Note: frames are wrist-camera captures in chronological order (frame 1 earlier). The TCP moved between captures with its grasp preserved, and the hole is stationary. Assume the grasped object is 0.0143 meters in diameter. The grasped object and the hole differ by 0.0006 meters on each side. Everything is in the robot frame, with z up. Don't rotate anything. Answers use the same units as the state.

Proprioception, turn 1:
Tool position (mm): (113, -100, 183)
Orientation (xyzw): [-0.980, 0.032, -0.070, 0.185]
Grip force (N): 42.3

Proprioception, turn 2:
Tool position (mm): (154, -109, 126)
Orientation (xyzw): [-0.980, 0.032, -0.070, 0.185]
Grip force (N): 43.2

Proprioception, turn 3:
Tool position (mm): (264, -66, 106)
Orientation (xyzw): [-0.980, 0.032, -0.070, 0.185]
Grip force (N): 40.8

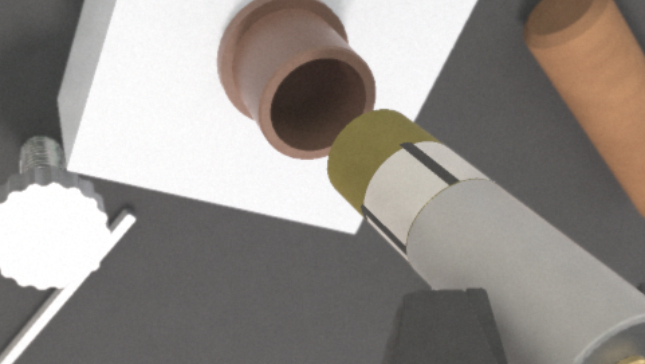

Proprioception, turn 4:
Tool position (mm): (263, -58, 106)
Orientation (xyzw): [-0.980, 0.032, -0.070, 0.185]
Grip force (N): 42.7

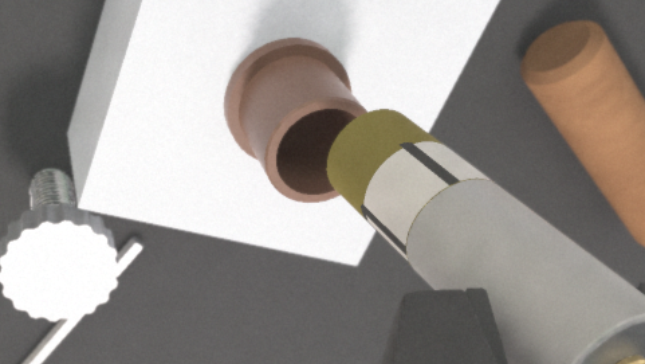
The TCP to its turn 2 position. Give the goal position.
(154, -109, 126)
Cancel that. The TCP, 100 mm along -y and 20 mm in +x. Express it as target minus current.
(20, -100, 0)
